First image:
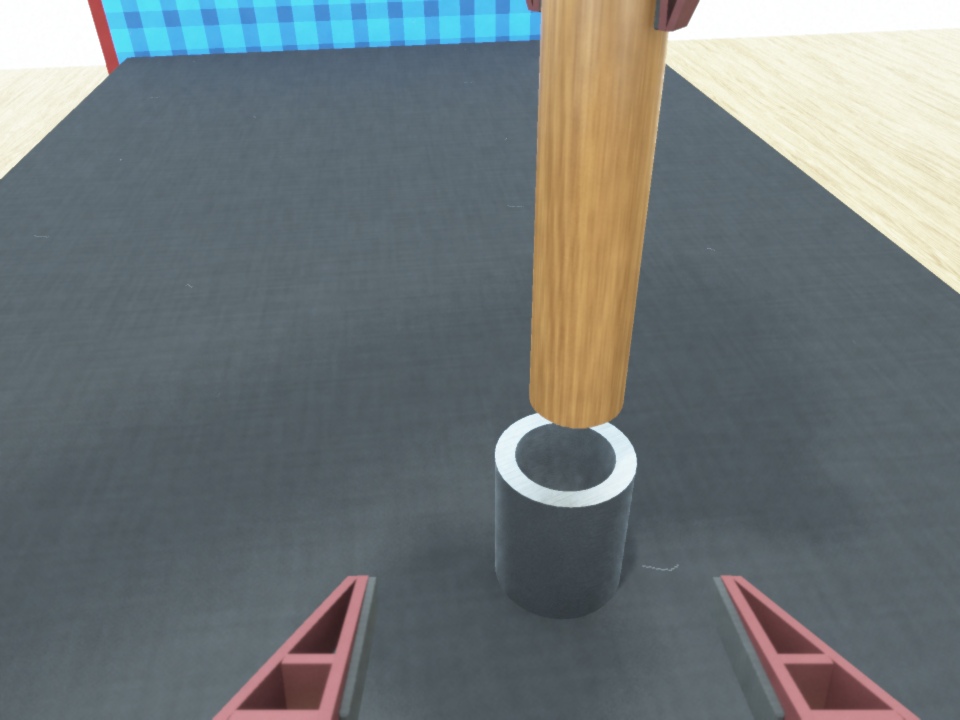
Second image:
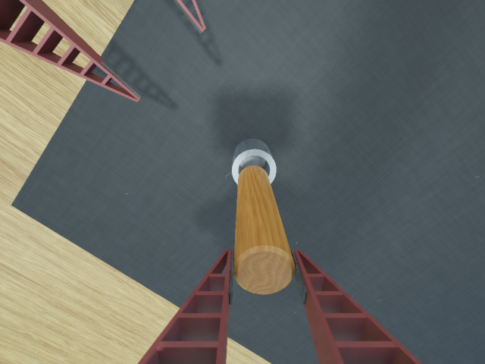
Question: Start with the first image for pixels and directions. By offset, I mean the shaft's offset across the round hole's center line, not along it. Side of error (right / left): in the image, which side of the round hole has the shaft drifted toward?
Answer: Right
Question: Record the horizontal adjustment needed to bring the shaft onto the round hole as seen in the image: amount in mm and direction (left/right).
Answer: 2.2 mm left
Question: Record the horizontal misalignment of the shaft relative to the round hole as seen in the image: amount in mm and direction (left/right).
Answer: 2.2 mm right
